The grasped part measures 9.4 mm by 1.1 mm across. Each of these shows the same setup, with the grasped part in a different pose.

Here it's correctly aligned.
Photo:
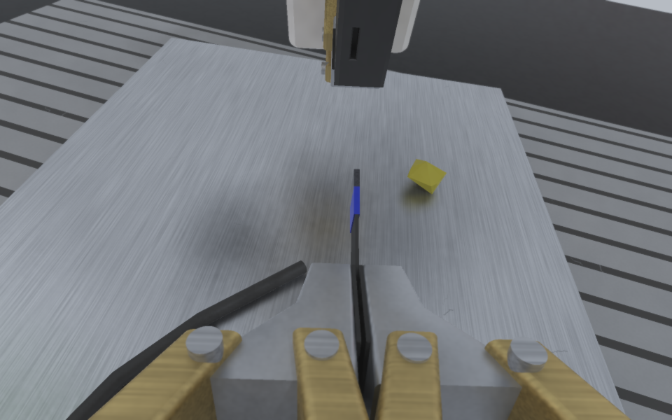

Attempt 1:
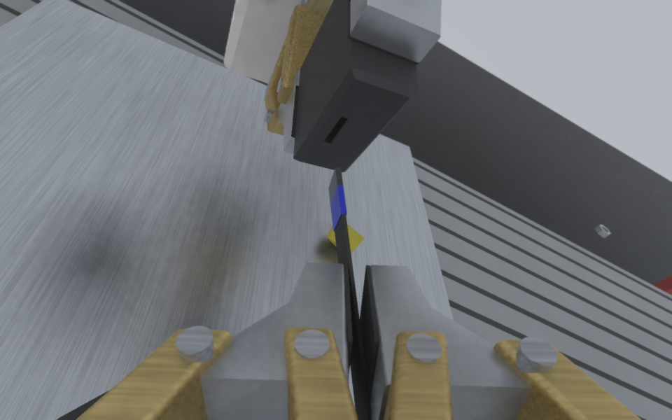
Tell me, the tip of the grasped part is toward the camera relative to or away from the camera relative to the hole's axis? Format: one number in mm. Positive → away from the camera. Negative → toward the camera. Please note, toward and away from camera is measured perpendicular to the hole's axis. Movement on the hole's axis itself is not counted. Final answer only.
0
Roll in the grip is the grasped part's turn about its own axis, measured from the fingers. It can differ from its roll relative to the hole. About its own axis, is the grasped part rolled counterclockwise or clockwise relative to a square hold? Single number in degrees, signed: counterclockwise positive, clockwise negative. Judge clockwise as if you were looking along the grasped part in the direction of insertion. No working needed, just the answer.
-6
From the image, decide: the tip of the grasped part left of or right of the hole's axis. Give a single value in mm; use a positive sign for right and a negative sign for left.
0
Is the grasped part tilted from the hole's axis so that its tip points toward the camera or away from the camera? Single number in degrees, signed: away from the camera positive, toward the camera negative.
-3
